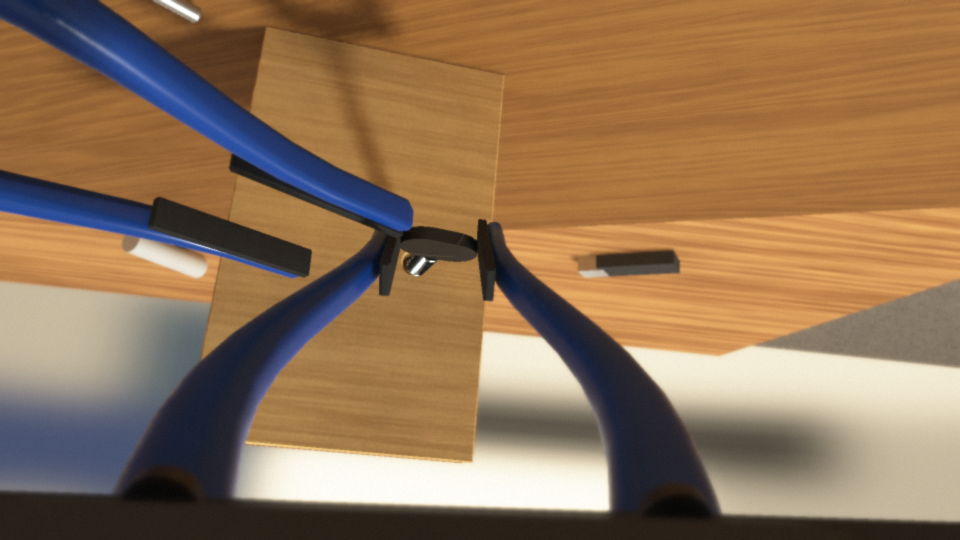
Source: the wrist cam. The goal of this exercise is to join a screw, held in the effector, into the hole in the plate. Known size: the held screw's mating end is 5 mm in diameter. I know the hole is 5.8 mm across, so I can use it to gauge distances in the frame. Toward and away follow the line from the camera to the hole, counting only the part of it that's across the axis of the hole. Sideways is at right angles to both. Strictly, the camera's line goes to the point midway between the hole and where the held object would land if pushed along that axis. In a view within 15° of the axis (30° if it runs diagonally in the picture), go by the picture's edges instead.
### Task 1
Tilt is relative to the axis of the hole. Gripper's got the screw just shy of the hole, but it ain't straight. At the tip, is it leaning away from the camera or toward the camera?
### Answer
Toward
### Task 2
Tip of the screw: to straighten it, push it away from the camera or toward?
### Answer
Away
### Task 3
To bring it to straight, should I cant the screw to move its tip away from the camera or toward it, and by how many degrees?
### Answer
Tip away from the camera, 4°
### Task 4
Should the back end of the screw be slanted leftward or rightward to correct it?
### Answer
It should be slanted leftward.
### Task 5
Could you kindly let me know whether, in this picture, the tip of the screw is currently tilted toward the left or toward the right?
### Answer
The tip is tilted toward the left.
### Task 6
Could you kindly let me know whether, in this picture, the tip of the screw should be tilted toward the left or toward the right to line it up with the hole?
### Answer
The tip should be tilted toward the right.
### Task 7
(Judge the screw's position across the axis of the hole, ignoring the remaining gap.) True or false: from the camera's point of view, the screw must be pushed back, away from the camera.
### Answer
True
